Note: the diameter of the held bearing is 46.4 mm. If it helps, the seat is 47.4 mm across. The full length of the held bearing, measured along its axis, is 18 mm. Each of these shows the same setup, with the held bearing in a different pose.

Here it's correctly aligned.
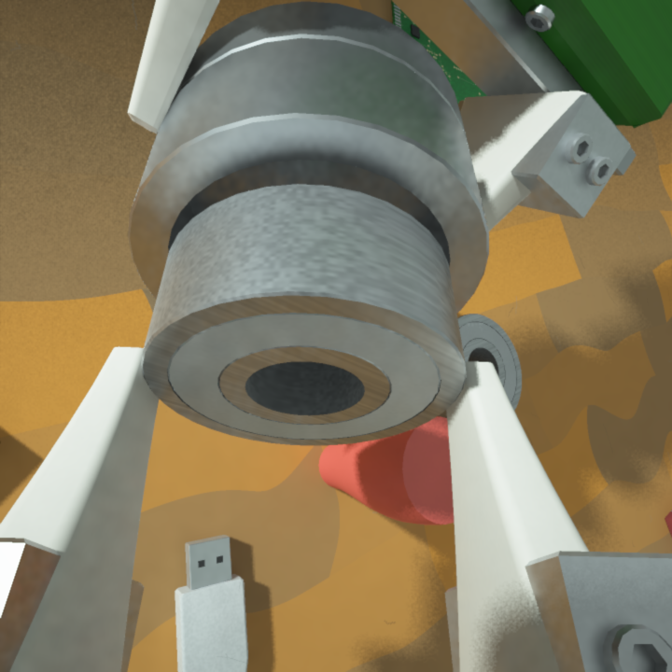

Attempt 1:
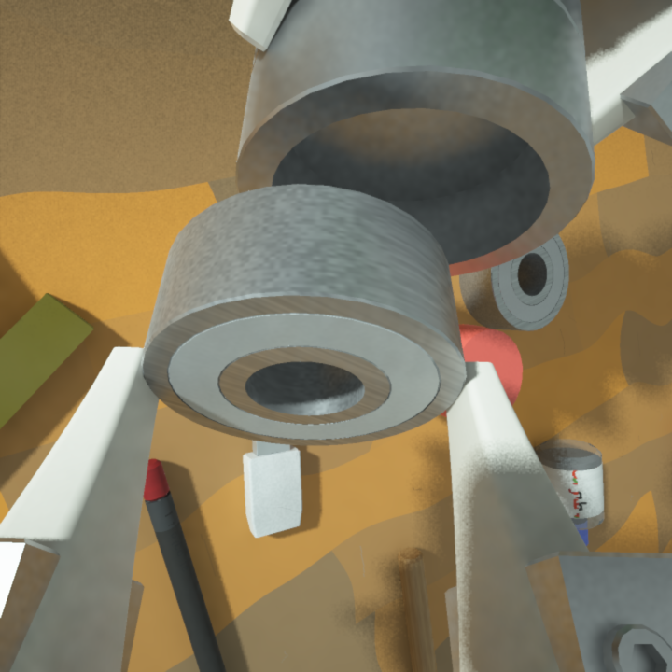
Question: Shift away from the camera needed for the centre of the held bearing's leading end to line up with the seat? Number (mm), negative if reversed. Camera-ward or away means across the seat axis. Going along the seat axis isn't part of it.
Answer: +0.4
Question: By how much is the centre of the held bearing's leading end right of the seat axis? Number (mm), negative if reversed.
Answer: -15.2
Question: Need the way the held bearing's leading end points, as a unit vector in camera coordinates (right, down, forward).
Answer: [0.01, -0.84, 0.54]

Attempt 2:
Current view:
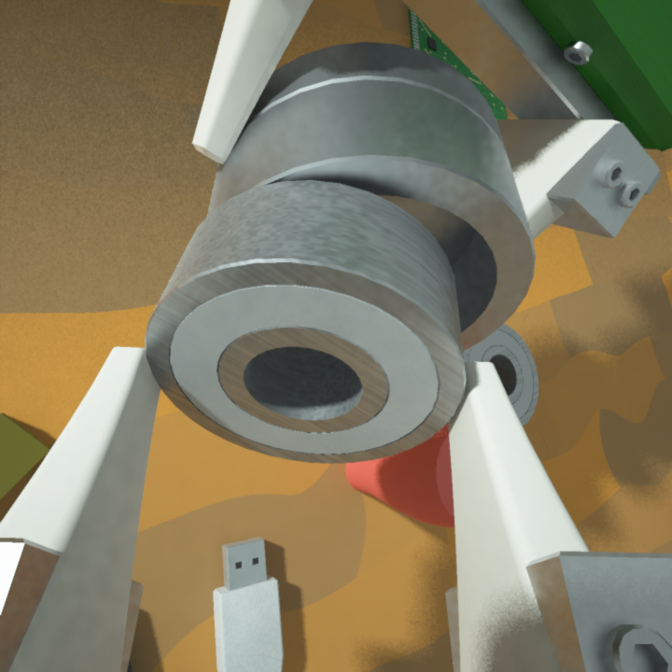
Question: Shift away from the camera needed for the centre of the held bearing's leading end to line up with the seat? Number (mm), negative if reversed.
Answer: +4.0
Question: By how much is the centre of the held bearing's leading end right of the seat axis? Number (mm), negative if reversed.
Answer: -8.1
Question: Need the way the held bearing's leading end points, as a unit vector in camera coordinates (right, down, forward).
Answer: [0.11, -0.73, 0.67]

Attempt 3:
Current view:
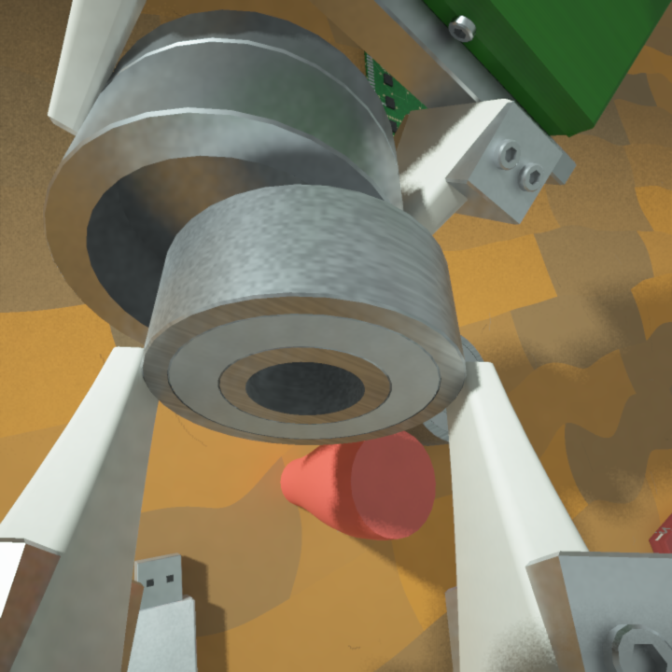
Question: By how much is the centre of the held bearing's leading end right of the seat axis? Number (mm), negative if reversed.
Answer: +12.6
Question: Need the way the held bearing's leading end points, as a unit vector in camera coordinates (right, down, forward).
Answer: [0.00, -0.85, 0.53]

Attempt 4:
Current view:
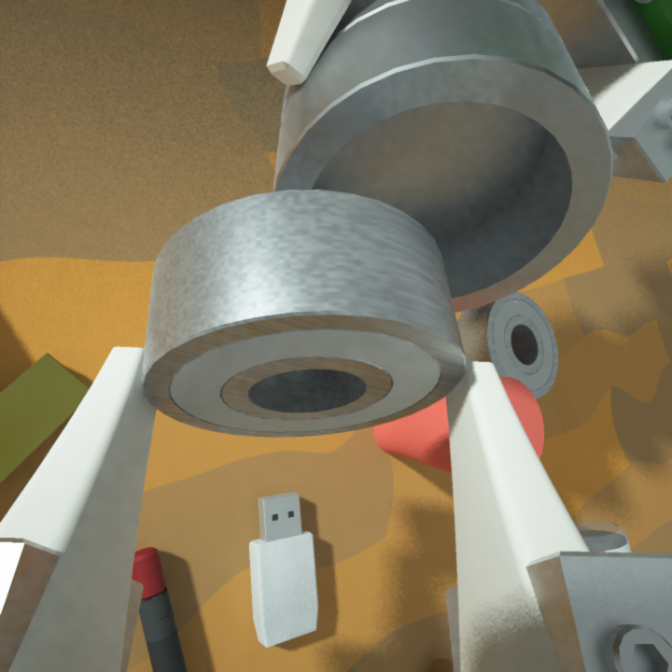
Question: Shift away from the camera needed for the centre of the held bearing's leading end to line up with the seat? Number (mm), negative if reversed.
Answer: +3.1
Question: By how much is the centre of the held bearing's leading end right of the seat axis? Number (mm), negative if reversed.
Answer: -23.5
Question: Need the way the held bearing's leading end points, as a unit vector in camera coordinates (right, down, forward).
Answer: [-0.08, -0.89, 0.45]

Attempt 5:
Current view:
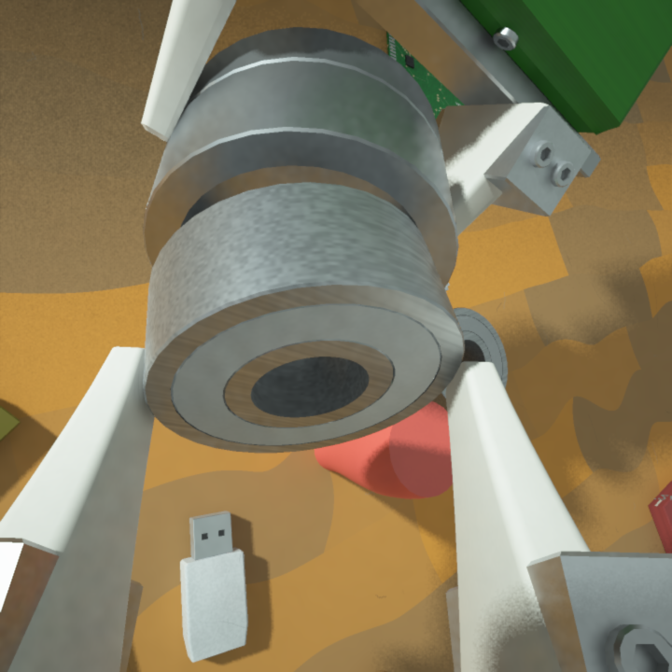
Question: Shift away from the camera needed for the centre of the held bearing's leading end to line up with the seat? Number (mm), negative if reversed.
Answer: +6.8
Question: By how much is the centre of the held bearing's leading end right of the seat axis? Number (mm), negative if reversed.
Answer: -0.9
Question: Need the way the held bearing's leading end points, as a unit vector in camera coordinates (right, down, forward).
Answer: [-0.17, -0.81, 0.56]

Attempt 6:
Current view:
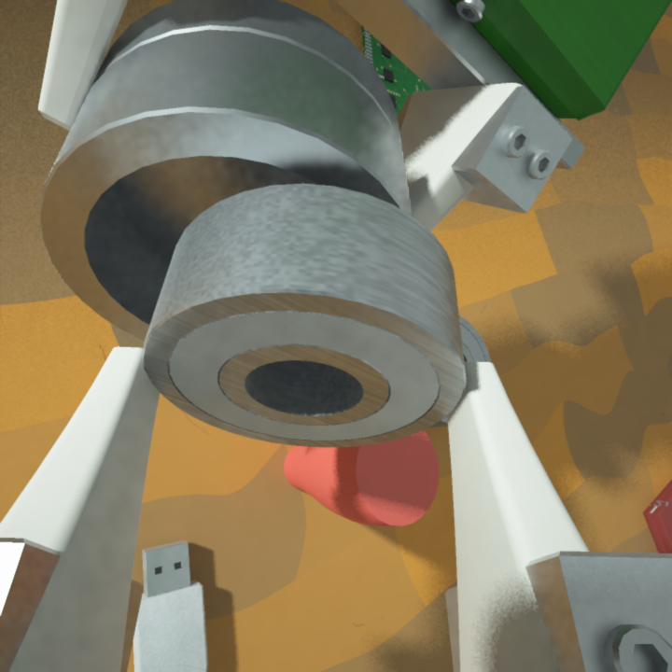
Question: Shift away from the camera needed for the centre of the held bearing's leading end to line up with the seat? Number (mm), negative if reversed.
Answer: -0.2
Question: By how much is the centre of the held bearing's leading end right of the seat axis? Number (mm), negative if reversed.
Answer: +12.8
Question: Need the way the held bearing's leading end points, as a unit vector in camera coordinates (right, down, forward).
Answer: [0.06, -0.83, 0.55]

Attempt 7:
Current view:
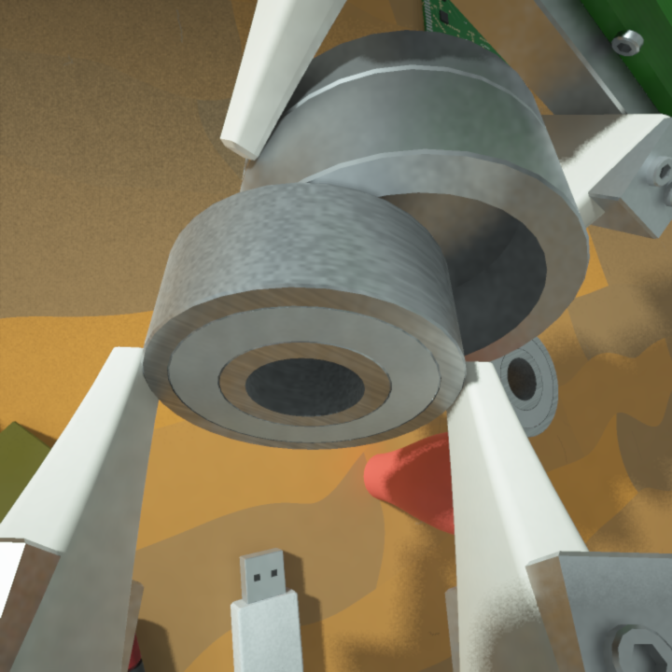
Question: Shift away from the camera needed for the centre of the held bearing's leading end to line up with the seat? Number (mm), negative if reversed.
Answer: +3.1
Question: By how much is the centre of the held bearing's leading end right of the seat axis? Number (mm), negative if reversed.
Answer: -15.7
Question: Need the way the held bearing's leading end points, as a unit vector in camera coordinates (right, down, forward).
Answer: [0.01, -0.82, 0.57]
